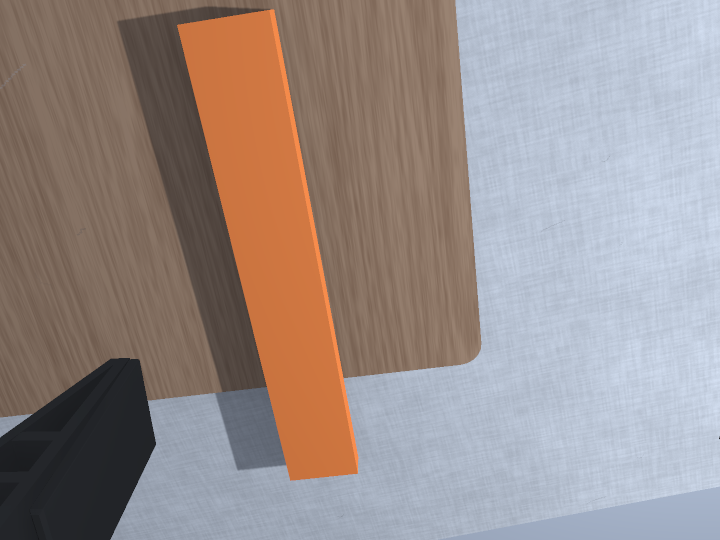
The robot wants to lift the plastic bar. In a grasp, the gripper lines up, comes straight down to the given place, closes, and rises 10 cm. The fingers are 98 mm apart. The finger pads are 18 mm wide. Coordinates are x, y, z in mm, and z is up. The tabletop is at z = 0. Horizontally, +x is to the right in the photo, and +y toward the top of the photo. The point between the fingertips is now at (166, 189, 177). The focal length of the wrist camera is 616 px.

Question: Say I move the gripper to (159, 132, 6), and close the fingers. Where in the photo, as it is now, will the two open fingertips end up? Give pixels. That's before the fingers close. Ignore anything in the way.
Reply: (272, 283) and (485, 279)

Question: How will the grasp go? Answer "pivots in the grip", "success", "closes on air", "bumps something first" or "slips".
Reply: bumps something first
